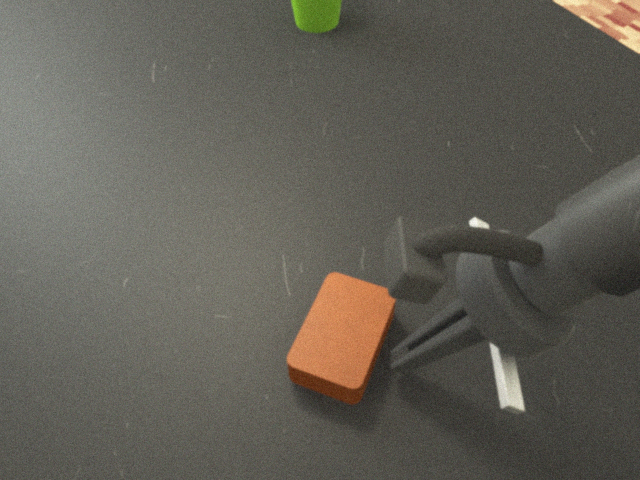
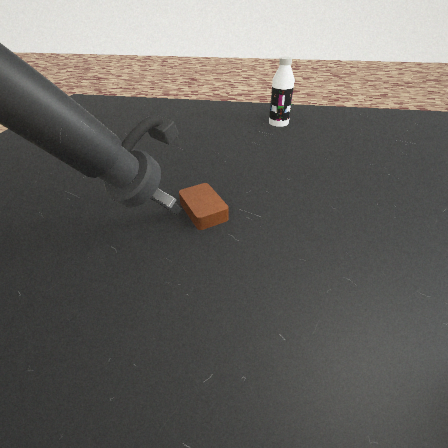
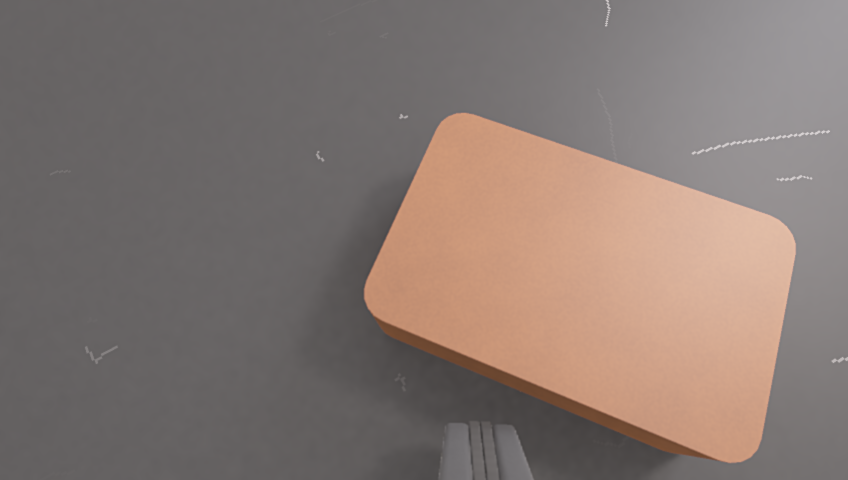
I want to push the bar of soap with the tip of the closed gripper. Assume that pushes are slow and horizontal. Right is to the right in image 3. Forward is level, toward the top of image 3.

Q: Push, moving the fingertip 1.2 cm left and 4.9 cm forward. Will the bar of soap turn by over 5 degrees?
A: Yes
